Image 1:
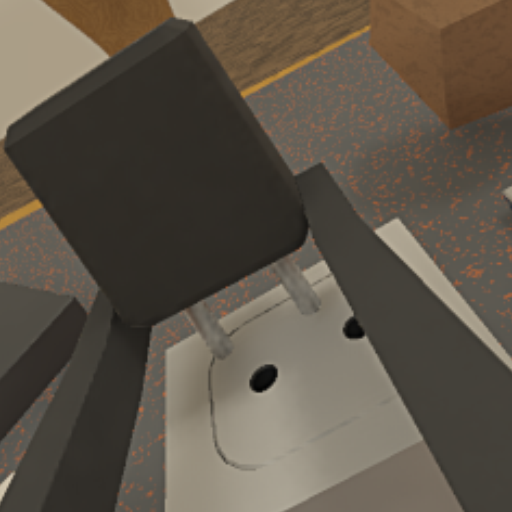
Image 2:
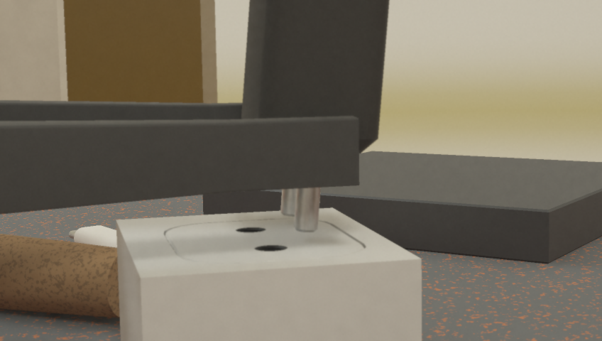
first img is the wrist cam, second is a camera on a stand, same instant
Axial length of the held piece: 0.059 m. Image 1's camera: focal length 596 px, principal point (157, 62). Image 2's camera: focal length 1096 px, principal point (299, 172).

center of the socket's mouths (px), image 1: (310, 352)
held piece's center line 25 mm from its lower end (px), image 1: (195, 223)
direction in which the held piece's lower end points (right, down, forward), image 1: [0.55, 0.83, 0.07]
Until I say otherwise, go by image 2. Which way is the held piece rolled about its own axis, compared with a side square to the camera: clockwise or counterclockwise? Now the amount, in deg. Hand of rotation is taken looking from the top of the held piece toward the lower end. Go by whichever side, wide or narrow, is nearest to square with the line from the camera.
9 degrees counterclockwise
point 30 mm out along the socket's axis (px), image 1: (217, 219)
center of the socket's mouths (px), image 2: (260, 238)
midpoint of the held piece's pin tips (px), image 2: (298, 222)
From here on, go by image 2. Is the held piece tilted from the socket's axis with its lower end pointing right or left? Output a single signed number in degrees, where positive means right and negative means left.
-5
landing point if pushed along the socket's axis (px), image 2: (298, 230)
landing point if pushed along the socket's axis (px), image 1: (272, 336)
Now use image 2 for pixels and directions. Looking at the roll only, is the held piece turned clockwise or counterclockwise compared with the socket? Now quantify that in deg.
5 degrees clockwise
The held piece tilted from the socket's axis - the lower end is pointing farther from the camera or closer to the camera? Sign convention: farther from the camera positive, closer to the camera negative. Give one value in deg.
-1
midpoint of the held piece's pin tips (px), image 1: (268, 331)
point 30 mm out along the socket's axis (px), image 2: (256, 73)
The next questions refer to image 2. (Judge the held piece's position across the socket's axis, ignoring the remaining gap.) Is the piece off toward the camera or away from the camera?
away from the camera
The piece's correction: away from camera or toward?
Toward the camera.
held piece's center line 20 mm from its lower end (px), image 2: (305, 117)
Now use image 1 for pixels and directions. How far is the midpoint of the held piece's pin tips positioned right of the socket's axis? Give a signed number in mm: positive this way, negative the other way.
-4
